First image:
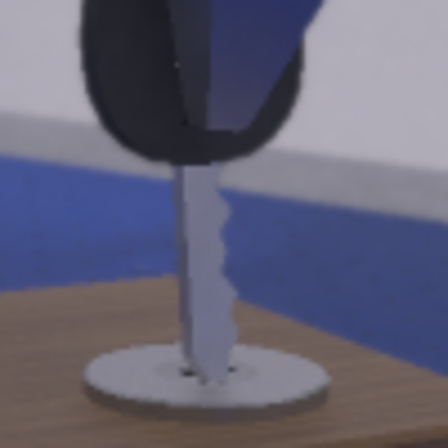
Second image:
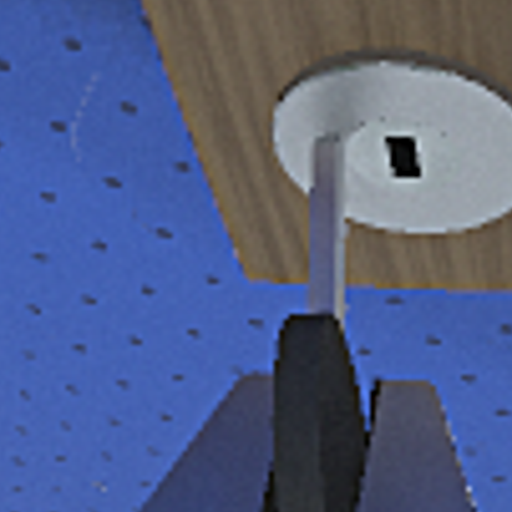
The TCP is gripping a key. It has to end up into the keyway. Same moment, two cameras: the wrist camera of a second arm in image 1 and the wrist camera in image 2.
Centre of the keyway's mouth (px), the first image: (205, 371)
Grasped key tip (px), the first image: (213, 381)
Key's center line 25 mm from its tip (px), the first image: (200, 155)
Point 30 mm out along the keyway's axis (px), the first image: (210, 110)
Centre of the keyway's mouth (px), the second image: (403, 156)
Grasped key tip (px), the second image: (330, 141)
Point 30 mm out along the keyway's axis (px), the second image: (365, 415)
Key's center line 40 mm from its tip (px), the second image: (328, 502)
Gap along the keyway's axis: 0.1 cm
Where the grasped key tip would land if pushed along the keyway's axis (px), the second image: (331, 135)
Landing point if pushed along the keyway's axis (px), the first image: (213, 388)
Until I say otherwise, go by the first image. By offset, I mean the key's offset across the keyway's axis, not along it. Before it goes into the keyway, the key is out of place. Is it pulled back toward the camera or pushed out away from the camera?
Pulled back
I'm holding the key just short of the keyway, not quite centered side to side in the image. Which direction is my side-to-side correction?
Leftward.
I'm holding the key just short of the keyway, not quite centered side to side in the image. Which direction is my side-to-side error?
Rightward.
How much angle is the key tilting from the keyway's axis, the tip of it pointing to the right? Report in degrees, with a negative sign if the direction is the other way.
+4
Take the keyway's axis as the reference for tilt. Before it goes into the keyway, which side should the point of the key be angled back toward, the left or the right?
It should be angled back toward the left.
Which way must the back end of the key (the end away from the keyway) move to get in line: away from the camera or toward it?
Toward it
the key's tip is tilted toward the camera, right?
yes
